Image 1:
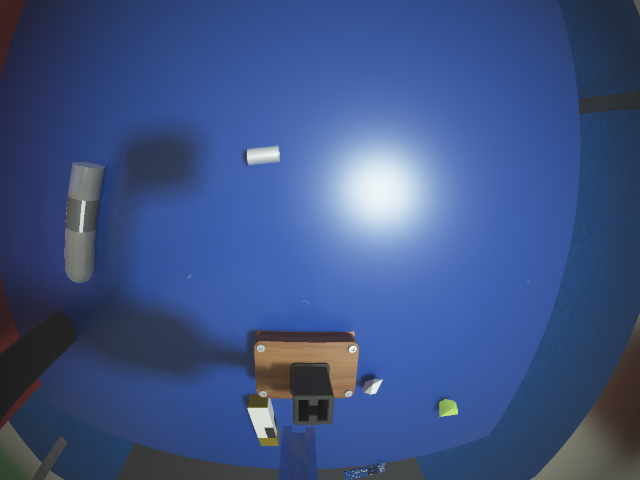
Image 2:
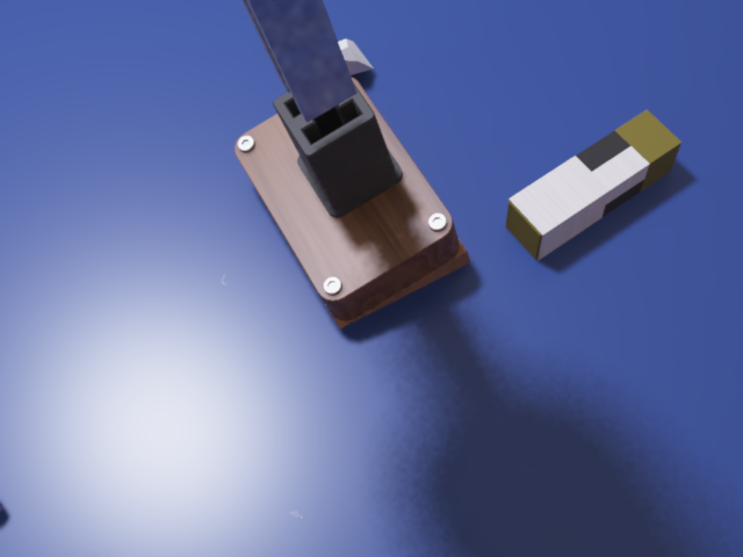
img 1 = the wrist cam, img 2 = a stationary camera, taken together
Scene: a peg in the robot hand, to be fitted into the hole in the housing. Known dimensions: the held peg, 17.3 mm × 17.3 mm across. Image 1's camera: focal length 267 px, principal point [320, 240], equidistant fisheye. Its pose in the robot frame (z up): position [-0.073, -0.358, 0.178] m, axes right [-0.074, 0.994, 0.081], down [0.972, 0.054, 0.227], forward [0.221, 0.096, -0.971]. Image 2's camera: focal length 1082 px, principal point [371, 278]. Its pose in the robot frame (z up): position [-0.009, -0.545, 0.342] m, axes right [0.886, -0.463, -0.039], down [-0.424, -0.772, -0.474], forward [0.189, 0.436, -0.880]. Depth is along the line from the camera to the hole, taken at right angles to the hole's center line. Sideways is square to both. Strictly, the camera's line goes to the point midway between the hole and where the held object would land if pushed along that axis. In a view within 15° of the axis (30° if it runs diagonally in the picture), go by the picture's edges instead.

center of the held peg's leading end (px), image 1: [298, 436]
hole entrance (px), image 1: [313, 411]
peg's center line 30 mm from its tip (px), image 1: [298, 475]
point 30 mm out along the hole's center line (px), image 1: [316, 442]
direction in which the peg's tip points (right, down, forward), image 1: [-0.05, -0.05, 1.00]
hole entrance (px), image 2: [322, 108]
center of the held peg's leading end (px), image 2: [318, 87]
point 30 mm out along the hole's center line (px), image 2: [299, 55]
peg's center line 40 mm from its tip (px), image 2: [285, 9]
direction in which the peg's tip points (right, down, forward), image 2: [0.18, 0.36, 0.92]
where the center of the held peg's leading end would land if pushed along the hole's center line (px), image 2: [337, 129]
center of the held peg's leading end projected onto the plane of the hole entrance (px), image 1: [297, 411]

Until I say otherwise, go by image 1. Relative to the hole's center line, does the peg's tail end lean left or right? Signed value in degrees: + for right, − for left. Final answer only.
-2

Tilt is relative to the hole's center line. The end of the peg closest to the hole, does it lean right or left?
It leans right.

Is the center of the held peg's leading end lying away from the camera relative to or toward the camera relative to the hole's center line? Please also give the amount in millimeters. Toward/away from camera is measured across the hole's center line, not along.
toward, 1 mm

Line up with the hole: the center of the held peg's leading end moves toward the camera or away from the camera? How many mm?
away, 1 mm
